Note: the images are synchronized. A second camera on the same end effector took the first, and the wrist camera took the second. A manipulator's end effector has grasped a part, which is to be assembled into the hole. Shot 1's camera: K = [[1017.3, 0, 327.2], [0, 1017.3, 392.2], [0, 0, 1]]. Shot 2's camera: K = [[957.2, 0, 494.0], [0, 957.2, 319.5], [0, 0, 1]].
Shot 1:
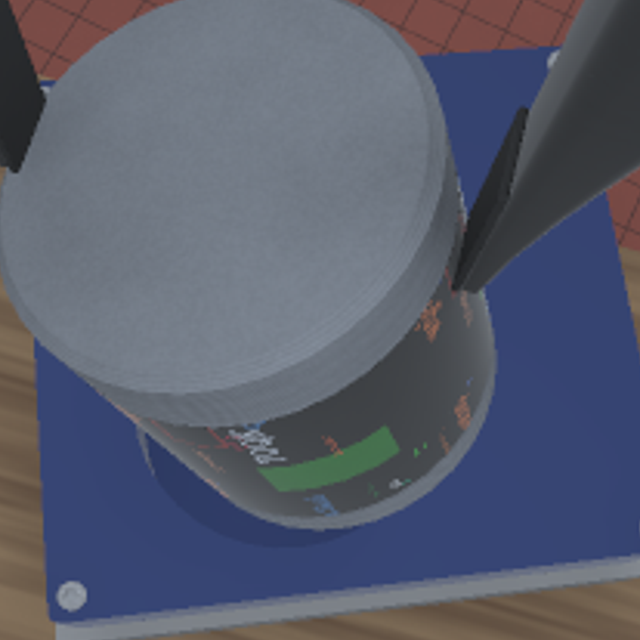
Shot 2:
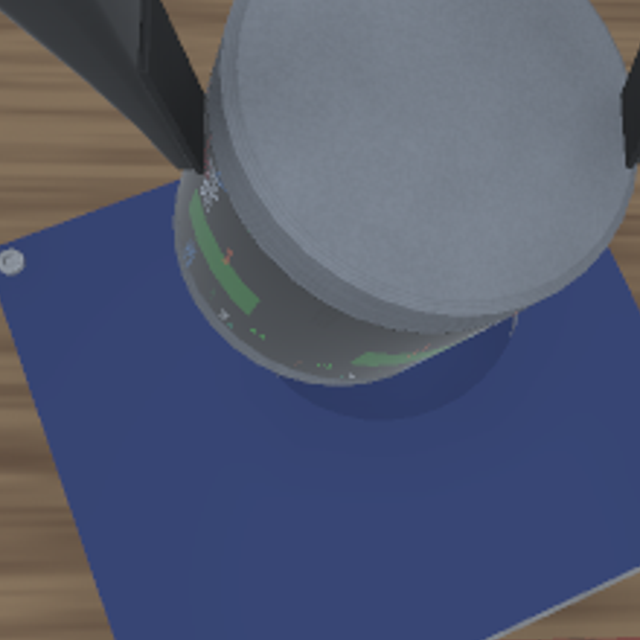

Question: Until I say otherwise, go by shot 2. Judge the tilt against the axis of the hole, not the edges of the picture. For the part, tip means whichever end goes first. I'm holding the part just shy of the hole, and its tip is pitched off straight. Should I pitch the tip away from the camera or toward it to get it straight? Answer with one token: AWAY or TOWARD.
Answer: TOWARD
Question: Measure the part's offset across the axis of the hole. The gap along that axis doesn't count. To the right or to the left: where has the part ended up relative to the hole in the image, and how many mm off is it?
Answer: To the left, 9.0 mm
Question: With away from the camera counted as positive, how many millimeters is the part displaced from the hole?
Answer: 2.6 mm
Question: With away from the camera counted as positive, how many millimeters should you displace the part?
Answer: -2.6 mm
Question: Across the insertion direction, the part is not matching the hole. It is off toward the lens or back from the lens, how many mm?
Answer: Back from the lens, 2.6 mm.
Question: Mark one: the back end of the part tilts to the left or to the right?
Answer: right
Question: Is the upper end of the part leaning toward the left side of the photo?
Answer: No
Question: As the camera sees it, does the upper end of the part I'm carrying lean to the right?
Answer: Yes
